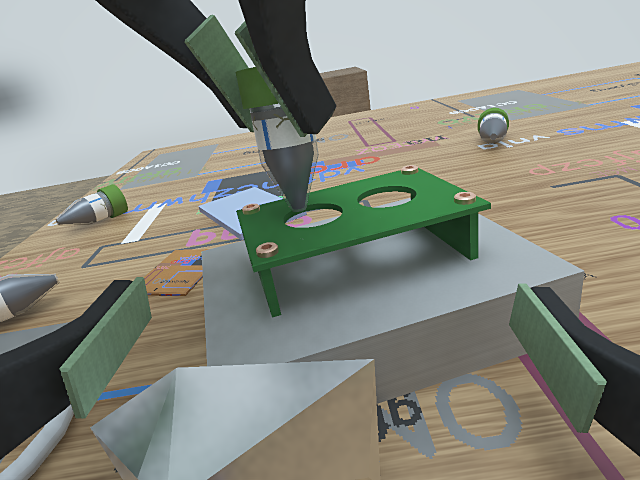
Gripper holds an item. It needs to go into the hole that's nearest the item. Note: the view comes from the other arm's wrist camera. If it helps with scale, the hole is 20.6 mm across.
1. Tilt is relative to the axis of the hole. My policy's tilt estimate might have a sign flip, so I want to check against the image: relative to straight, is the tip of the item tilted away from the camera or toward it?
The tip is tilted toward the camera.
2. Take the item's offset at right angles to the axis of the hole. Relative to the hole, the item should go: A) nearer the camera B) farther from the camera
A
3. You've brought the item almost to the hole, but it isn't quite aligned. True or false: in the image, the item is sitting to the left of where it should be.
True
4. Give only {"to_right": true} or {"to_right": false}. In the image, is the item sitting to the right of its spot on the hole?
{"to_right": false}
